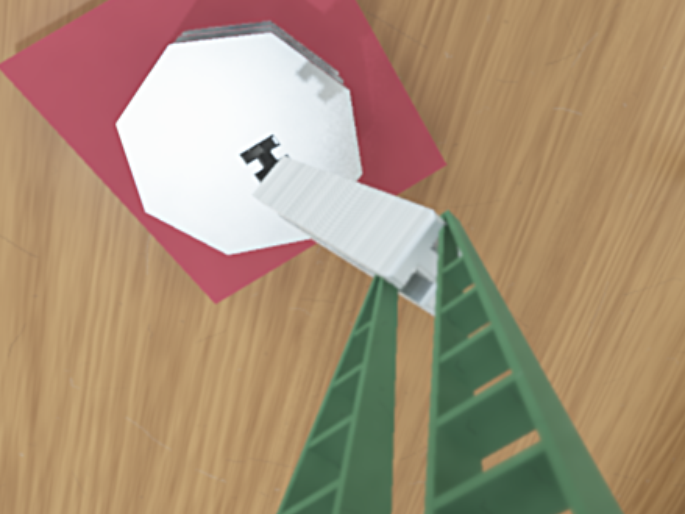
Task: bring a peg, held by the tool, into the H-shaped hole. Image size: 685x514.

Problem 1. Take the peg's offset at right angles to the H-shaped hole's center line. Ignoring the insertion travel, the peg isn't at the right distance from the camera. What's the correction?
Move it farther from the camera.

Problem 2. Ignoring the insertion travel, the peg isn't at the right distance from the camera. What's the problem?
It's too close to the camera.

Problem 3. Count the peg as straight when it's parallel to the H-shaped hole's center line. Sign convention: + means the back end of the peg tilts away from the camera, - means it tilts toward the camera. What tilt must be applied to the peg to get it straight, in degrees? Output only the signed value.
+10

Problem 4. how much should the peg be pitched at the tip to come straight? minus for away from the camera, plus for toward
+10°

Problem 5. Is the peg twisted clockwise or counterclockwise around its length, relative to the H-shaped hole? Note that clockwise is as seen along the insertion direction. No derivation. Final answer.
Counterclockwise

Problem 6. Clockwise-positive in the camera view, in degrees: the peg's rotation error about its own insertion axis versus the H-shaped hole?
-14°

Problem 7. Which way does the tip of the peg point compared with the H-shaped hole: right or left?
Left

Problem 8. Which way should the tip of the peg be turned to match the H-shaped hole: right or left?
Right
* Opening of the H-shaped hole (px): [267, 160]
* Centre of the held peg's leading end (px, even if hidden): [285, 190]
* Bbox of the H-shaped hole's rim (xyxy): [240, 137, 293, 182]
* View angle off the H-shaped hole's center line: 18 degrees
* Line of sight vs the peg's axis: 21 degrees
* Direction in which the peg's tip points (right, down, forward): [-0.56, -0.21, 0.80]

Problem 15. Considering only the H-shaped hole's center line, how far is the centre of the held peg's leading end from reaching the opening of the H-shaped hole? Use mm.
Can't tell exactly at this size: about 60 to 93 mm. A closer look would help.
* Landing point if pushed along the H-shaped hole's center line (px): [280, 128]
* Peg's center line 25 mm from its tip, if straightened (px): [287, 216]
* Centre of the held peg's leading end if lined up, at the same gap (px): [267, 232]
